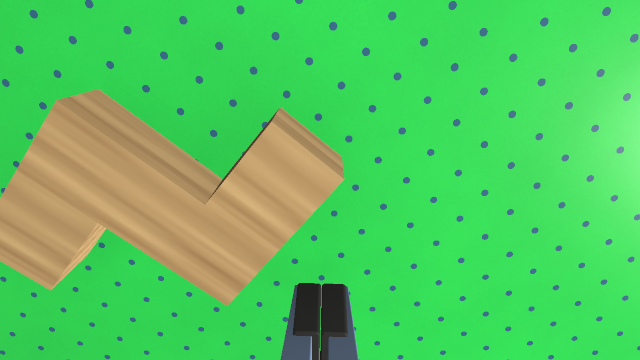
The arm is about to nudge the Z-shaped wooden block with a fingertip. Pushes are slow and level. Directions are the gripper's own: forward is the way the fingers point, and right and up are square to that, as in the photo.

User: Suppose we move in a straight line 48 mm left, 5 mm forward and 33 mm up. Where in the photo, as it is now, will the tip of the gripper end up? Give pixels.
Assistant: [184, 217]

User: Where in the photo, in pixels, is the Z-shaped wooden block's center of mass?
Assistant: [164, 199]

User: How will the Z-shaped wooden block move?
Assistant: It slides along with almost no turn.

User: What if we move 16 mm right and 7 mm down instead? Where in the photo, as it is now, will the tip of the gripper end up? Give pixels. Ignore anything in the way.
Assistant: [364, 314]

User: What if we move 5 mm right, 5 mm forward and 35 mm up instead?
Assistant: [339, 216]
